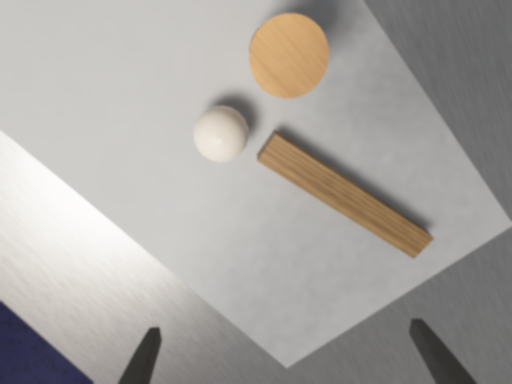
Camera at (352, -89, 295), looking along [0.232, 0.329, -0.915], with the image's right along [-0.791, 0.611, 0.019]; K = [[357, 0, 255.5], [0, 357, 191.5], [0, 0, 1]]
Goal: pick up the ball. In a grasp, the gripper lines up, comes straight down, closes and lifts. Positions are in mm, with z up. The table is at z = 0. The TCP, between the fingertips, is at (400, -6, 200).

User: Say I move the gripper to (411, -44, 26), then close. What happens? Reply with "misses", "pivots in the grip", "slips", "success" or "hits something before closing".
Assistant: success

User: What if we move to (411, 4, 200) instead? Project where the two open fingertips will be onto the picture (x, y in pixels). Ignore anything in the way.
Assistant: (159, 363) and (397, 355)

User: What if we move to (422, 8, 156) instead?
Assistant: (169, 304) and (347, 298)

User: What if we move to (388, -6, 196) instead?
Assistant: (188, 308) and (435, 300)

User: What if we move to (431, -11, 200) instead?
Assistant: (90, 364) and (329, 356)
